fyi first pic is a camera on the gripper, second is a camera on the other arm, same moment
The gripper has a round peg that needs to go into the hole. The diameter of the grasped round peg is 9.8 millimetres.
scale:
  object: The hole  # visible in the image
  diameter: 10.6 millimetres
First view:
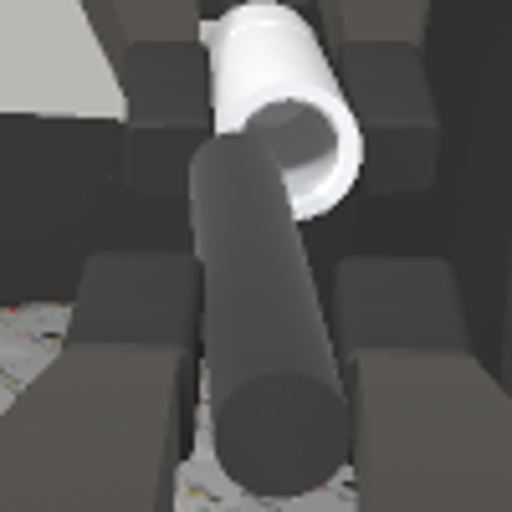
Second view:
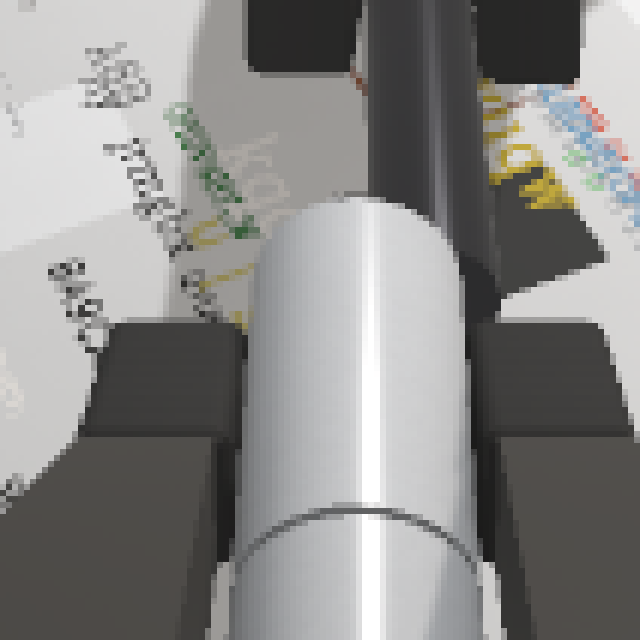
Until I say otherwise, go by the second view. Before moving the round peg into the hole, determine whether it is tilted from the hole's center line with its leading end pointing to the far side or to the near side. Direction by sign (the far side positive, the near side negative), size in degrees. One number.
0

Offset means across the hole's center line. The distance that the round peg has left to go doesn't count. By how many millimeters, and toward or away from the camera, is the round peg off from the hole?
3 mm away from the camera.

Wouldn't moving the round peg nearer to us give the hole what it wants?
Yes
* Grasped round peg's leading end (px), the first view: (235, 176)
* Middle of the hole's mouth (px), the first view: (289, 152)
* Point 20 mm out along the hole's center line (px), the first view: (306, 207)
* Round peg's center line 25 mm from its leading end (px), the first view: (248, 251)
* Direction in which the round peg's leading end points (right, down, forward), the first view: [-0.06, -0.34, 0.94]
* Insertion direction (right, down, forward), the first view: [-0.06, -0.34, 0.94]
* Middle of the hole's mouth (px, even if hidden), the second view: (356, 285)
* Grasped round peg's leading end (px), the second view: (435, 303)
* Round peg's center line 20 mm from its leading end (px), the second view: (427, 160)
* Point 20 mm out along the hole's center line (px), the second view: (356, 143)
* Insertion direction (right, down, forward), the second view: [0.00, 0.63, -0.78]
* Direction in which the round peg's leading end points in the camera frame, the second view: [0.00, 0.63, -0.78]
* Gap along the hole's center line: 1 mm
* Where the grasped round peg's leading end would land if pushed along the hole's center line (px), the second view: (435, 311)
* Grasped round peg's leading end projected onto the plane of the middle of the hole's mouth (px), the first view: (234, 173)

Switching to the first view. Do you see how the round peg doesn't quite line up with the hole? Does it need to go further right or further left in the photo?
It needs to go further right.
